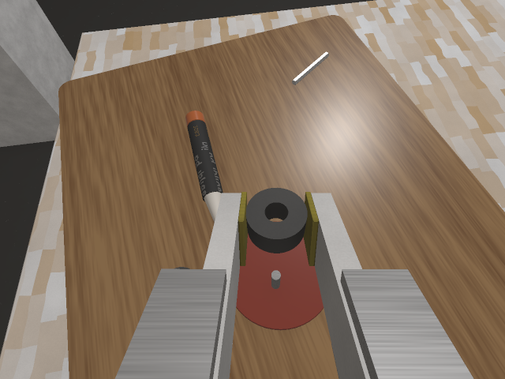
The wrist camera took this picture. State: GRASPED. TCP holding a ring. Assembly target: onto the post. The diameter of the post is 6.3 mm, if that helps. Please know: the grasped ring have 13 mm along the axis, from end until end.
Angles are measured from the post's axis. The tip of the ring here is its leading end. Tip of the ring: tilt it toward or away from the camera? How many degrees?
Away, 8°
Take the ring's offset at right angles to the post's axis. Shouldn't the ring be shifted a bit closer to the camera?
Yes
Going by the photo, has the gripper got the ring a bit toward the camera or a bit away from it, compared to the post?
A bit away from the camera, 4 mm.
